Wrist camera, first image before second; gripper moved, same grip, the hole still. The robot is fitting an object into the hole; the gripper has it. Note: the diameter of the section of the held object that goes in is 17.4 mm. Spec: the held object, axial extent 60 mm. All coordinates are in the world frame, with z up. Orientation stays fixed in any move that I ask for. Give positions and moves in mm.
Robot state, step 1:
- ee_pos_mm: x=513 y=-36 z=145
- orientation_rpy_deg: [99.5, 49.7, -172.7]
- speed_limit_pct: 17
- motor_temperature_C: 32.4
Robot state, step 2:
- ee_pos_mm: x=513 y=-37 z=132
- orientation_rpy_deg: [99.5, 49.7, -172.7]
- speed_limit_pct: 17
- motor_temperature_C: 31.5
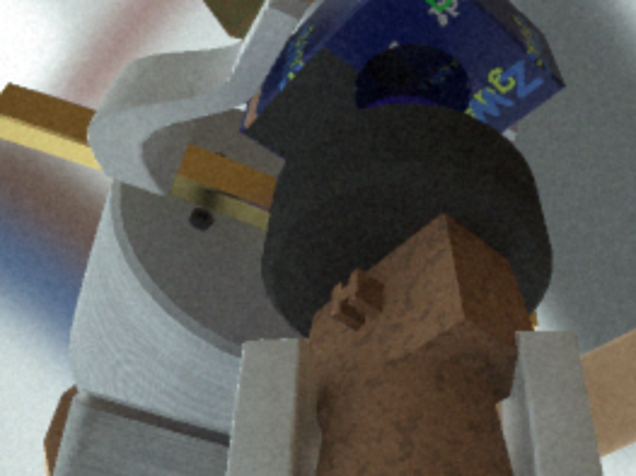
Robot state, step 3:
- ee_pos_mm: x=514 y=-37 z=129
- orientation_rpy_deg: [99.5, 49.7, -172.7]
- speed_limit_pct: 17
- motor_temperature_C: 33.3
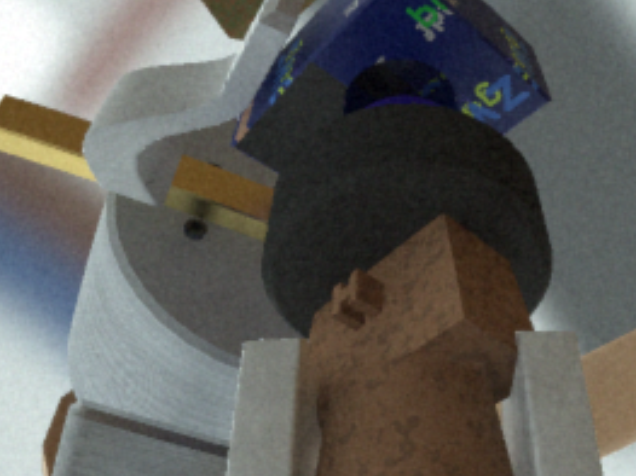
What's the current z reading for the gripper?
129
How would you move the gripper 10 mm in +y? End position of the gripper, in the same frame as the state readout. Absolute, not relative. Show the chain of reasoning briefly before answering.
Now at x=514 y=-37 z=129
Move by x=0 y=10 z=0
x: 514 + 0 = 514
y: -37 + 10 = -27
z: 129 + 0 = 129
Final answer: x=514 y=-27 z=129
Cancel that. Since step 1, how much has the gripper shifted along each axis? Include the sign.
x=1 y=-1 z=-16
